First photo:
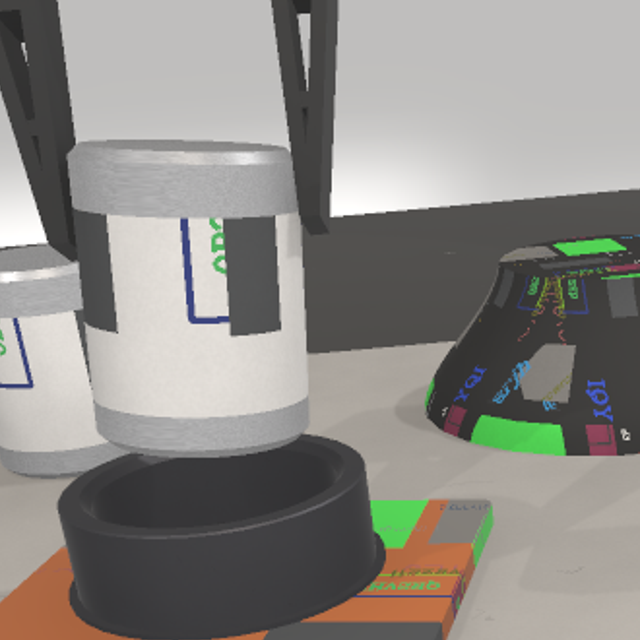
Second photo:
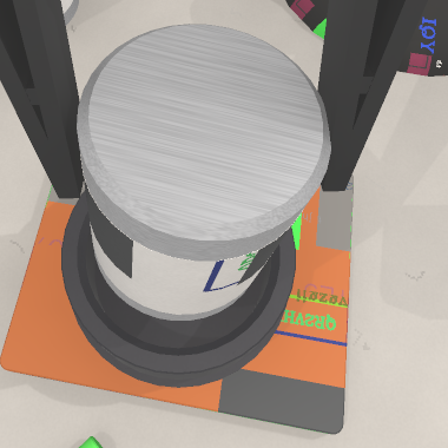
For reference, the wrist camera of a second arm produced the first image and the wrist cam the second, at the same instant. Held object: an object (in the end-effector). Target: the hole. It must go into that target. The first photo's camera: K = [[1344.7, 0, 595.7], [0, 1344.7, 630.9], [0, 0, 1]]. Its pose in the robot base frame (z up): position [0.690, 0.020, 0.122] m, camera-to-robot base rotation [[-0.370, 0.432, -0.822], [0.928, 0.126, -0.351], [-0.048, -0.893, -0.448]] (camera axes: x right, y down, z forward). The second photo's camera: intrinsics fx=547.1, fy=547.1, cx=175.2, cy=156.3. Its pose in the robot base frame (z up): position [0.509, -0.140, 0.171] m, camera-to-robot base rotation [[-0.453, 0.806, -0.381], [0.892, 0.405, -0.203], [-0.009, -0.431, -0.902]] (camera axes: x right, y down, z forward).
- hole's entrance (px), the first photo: (214, 478)
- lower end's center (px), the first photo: (205, 433)
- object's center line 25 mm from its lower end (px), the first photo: (196, 311)
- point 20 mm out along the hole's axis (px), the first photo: (197, 386)
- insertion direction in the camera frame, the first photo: [0.05, 0.89, 0.45]
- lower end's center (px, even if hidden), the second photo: (178, 237)
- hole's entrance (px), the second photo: (178, 248)
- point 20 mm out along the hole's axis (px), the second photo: (177, 224)
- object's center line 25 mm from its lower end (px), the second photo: (188, 195)
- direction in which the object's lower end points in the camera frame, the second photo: [-0.08, 0.49, 0.87]
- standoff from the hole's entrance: 10.1 mm
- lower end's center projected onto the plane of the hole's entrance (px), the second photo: (178, 248)
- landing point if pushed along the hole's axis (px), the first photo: (214, 478)
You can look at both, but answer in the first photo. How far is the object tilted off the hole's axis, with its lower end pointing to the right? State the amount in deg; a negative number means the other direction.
-5.9
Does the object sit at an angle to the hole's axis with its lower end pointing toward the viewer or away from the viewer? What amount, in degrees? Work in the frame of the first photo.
2.5° toward
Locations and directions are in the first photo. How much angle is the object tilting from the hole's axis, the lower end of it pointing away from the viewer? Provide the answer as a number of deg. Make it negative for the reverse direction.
-2.5
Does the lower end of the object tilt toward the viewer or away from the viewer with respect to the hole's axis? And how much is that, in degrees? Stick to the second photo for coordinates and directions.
3.6° toward
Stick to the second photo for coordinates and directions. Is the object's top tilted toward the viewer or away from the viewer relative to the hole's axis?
away
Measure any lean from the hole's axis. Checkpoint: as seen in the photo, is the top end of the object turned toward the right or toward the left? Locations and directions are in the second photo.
right
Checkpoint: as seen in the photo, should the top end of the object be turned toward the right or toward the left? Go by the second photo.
left
